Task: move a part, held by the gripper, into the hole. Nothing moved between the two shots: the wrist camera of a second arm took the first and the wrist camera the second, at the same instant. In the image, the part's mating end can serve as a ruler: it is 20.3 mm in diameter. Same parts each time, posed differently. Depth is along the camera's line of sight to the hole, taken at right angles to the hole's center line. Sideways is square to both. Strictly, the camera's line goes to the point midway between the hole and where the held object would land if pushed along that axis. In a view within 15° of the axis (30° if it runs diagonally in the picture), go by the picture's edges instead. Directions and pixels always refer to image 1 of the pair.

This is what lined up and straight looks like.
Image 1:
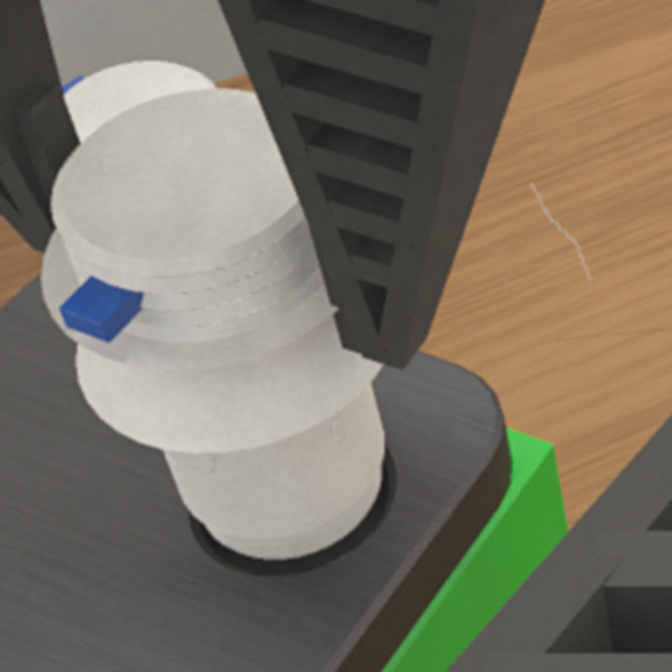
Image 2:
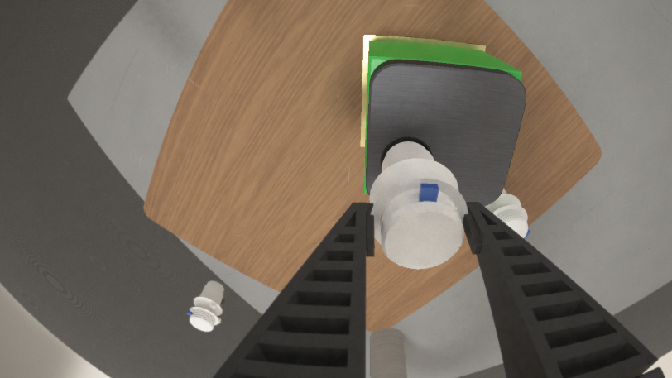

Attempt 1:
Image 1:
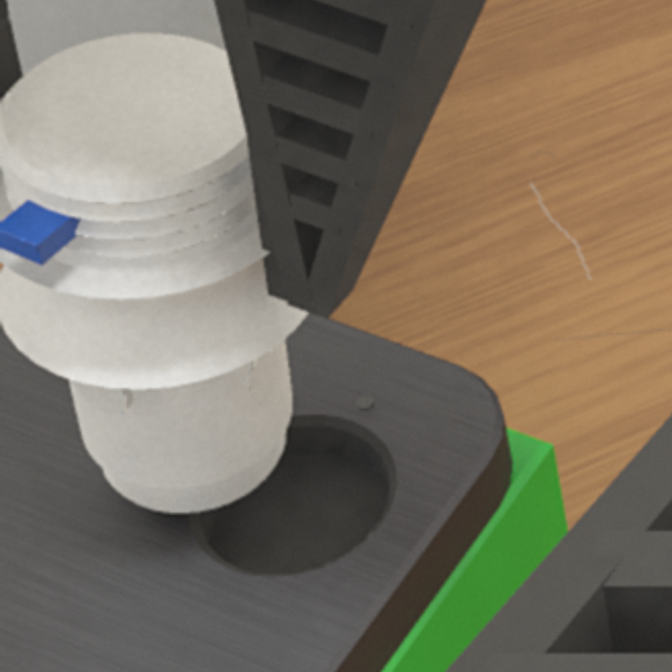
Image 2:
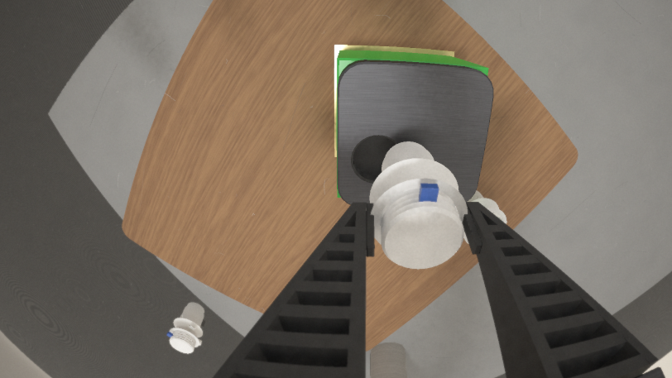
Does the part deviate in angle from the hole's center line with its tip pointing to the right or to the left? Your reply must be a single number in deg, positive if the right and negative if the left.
-6
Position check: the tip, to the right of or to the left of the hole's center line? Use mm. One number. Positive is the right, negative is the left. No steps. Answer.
-9
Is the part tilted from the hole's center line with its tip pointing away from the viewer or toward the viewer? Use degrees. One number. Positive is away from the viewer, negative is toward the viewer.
-1
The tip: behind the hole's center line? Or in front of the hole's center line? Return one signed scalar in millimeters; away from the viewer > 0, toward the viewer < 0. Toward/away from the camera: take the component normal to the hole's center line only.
10
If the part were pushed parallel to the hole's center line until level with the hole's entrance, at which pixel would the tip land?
(199, 460)
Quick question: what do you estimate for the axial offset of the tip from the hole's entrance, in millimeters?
2

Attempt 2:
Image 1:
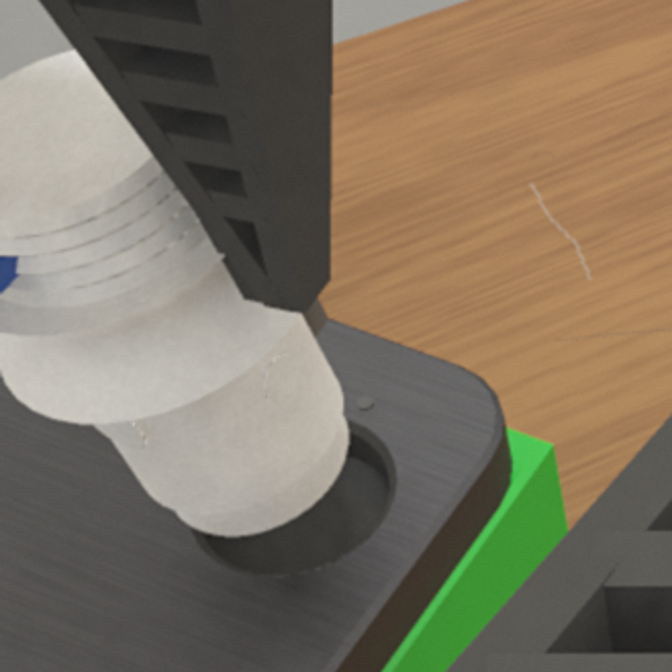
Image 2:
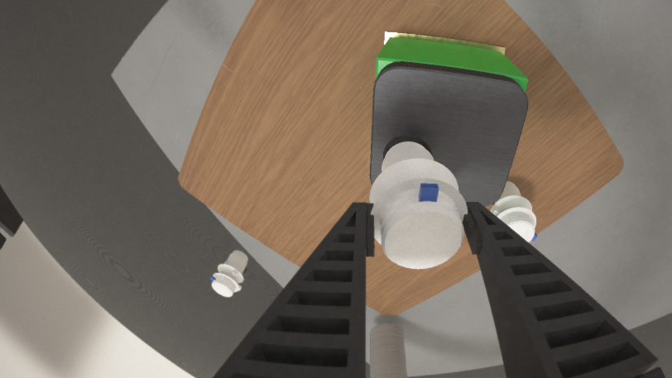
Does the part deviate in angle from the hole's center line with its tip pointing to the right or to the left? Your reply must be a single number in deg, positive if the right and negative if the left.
9
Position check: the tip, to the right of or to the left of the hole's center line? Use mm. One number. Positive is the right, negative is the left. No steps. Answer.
-2
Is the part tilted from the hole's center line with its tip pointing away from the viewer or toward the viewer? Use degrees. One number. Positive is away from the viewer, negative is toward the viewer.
-5
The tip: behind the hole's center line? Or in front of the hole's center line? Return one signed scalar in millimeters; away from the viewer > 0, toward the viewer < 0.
-2
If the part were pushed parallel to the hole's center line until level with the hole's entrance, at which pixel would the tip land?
(278, 513)
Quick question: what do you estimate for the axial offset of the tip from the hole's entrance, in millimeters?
9

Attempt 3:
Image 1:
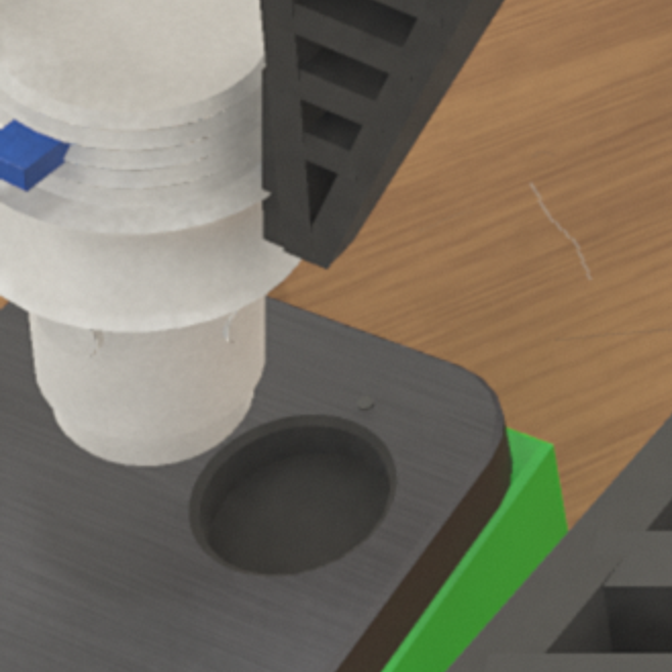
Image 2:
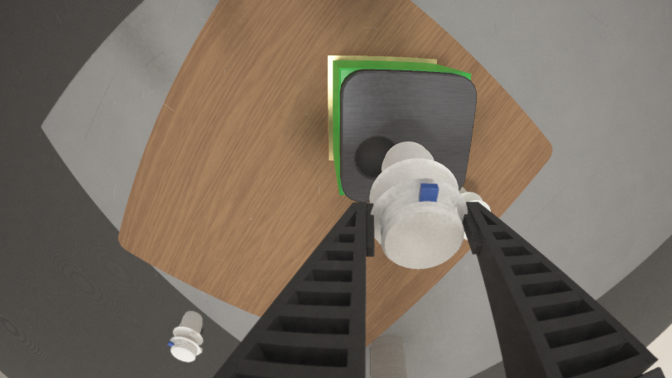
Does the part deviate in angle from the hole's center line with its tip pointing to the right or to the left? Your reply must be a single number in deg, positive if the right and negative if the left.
-11
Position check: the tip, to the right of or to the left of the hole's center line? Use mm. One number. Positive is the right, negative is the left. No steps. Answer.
-10
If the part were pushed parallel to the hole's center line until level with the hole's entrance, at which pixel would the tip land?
(194, 502)
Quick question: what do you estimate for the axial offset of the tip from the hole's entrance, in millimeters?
19

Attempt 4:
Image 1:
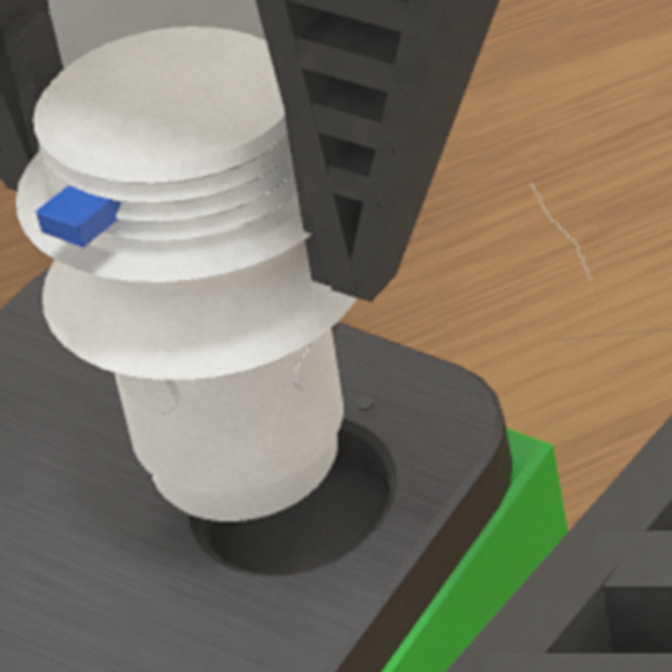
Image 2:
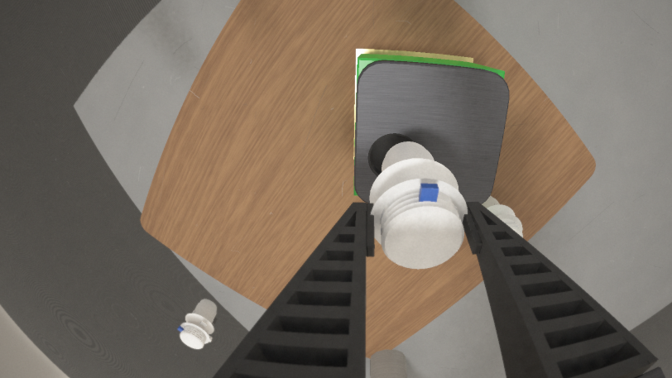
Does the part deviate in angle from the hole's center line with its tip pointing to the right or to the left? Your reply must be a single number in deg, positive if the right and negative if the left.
-5
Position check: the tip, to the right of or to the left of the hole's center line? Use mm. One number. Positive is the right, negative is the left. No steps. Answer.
-4
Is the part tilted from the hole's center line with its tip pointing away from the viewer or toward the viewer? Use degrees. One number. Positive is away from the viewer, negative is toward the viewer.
-5
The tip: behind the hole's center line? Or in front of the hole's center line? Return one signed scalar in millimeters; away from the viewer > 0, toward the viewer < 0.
4
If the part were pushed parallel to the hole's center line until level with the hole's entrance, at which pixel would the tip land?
(253, 478)
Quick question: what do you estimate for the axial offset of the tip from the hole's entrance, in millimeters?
4
